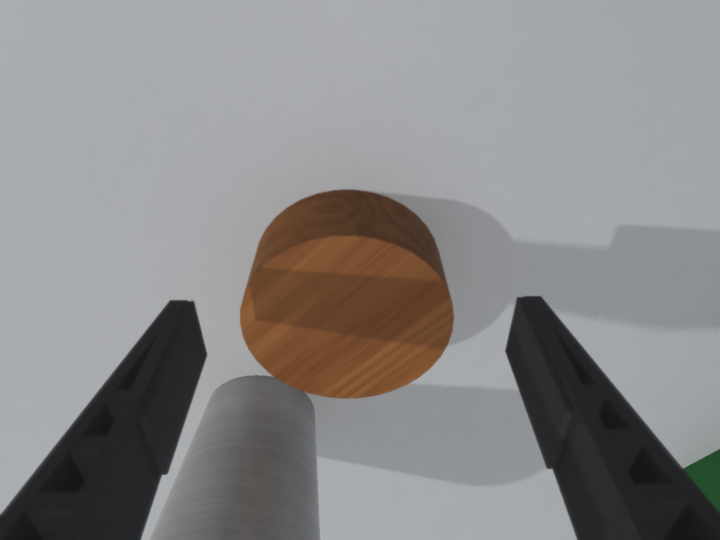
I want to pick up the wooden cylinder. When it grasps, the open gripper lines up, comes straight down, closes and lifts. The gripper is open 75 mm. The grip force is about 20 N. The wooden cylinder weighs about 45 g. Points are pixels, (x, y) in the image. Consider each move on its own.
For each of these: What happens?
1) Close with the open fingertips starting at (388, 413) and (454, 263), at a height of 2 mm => A finger hits the wooden cylinder on the way in.
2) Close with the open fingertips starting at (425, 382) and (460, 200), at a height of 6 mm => It slips out as the fingers close.
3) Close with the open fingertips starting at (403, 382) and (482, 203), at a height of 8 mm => It slips out as the fingers close.
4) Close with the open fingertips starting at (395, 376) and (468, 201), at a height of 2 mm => A finger catches its edge, and pushes it aside.
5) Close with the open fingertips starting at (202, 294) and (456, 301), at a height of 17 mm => It's held firmly, and lifts cleanly.
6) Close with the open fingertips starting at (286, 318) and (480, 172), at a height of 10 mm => A finger hits the wooden cylinder on the way in.
